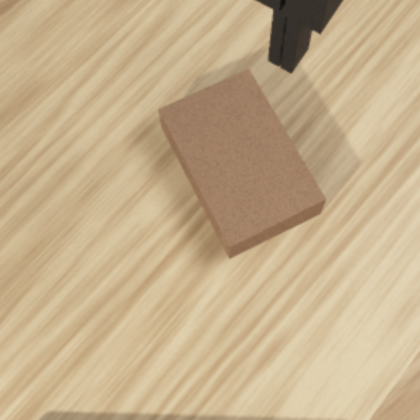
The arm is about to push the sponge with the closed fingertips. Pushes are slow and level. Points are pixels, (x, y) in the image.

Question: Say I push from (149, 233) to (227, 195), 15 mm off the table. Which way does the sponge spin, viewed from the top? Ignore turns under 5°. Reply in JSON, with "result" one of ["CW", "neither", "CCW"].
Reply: {"result": "CCW"}
